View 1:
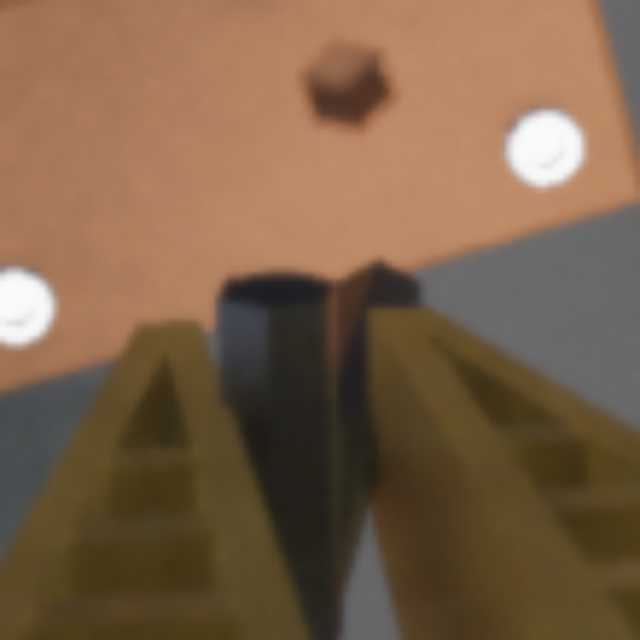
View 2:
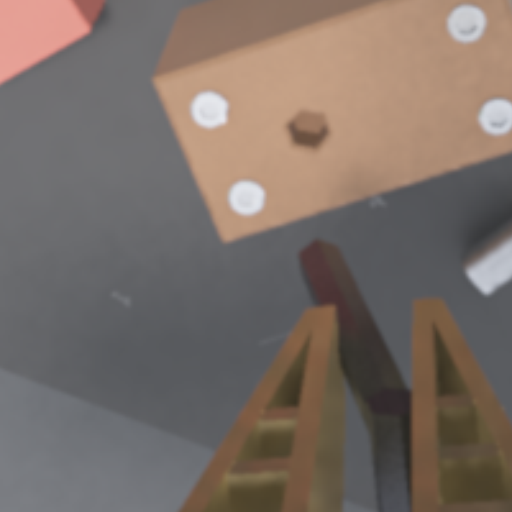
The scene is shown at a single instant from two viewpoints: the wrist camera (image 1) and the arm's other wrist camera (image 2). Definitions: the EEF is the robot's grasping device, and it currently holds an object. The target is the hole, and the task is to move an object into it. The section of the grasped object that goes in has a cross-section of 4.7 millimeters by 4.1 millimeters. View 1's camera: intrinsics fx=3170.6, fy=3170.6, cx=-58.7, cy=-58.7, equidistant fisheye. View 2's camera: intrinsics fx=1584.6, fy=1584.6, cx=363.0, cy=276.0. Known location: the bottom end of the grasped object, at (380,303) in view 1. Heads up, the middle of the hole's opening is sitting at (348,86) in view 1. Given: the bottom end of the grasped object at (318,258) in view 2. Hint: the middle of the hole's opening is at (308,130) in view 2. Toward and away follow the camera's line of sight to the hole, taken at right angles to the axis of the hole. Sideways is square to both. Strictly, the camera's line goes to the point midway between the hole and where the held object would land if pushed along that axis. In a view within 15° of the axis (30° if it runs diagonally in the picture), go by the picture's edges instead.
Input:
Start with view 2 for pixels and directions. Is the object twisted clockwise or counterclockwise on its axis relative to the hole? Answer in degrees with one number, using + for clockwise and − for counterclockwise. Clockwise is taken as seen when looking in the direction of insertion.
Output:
14
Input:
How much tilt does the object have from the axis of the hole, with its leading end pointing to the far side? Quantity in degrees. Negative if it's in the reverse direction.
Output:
3
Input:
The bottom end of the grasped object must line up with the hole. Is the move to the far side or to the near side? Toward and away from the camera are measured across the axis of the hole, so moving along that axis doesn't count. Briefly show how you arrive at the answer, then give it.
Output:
View 2: leading end at (318,258), hole at (308,130)
View 1: leading end at (380,303), hole at (348,86)
Let g be the gap along the axis, d the offset away from view 2's camera, and s the offset to the right in view 2
s ≈ 2.8 mm
In view 2 it looks 12.6 mm out along the axis: 0.37 g + 0.93 d - 0.02 s = 12.6
In view 1 it looks 9.9 mm out along the axis: 0.28 g - 0.78 d - 0.56 s = 9.9
Solving: g = 37.4 mm, d = -1.3 mm
Final answer: far side
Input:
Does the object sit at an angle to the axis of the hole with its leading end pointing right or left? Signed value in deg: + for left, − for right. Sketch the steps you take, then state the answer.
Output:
Leading end at (318,258)
30 mm back along its center line: (385,403)
If it were straight, that would be at (303,414)
The difference has a component of 80.5 px right
At about 11.83 px/mm, that's 80.5 / 11.83 = 6.8 mm
Its back end leans asin(6.8 / 30) = 13° that way, so its leading end points left
Final answer: 13
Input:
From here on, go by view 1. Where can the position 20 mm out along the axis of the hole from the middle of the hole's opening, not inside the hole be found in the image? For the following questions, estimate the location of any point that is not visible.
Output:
(393,180)
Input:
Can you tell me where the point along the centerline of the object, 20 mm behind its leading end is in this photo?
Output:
(328,455)
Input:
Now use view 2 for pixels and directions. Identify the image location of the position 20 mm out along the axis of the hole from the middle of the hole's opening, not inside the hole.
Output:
(299,196)
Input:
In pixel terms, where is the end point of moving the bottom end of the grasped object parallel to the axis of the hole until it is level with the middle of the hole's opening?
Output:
(332,123)
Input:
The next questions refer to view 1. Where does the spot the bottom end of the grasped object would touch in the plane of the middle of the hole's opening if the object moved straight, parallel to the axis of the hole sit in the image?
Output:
(297,102)
